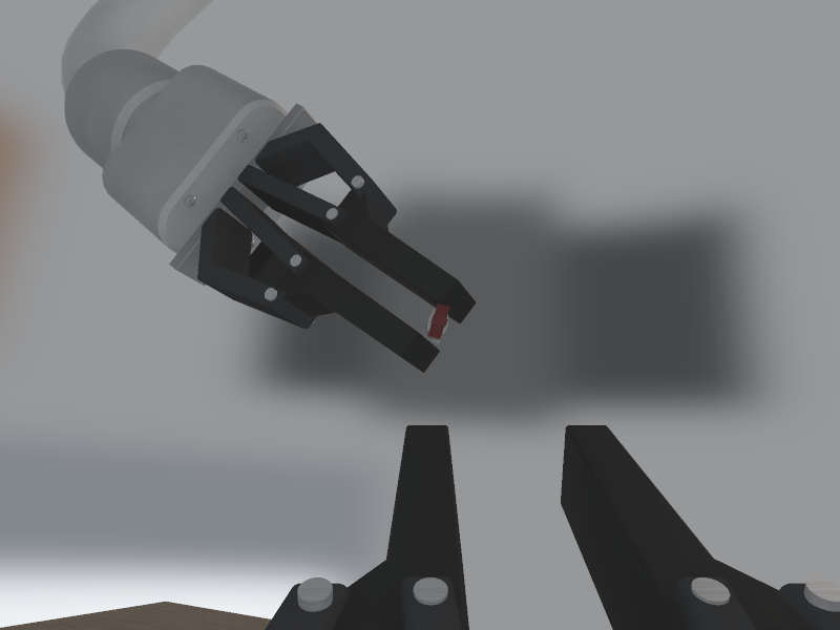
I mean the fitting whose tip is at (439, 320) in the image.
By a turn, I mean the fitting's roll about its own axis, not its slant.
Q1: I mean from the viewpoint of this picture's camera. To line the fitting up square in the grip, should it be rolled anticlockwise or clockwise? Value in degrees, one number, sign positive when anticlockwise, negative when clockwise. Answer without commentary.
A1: -19
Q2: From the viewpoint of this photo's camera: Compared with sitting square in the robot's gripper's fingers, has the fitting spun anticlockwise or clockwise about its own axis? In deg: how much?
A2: 19° anticlockwise
